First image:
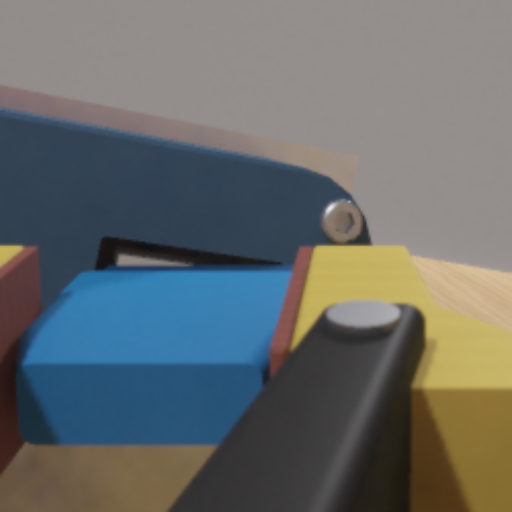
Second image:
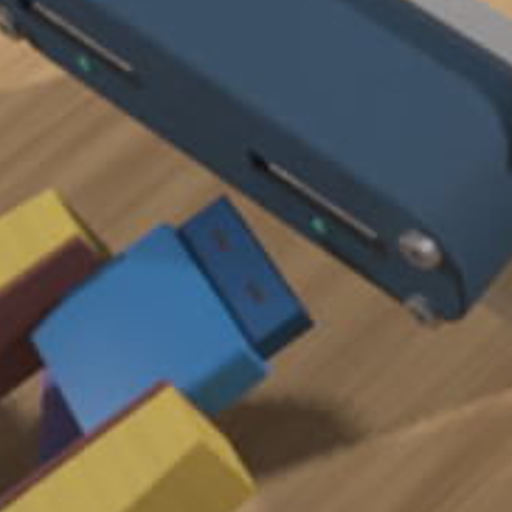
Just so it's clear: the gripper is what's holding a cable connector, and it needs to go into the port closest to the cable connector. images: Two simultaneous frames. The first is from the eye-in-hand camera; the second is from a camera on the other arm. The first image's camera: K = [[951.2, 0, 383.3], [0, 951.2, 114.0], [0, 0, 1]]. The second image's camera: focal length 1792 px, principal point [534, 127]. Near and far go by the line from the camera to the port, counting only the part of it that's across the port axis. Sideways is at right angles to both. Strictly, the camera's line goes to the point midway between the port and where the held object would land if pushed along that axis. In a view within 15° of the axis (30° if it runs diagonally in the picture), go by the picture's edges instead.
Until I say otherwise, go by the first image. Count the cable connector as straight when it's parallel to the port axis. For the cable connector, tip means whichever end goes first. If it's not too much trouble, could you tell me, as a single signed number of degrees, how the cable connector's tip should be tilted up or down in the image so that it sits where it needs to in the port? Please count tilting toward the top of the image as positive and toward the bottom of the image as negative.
-8°

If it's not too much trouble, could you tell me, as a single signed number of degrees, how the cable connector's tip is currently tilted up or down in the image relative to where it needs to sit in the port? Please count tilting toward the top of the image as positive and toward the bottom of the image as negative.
+8°

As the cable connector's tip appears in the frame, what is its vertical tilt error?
Tip tilted up

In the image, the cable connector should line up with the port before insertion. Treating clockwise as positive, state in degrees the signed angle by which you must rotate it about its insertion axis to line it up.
+13°

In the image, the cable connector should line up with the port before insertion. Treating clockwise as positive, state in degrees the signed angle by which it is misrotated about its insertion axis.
-13°

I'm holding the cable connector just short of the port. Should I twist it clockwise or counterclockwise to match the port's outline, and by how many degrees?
Clockwise, 13 degrees.

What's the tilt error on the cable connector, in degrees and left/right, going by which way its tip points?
20° right

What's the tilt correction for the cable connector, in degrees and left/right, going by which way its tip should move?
20° left

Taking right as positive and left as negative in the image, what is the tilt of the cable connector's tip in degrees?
20°
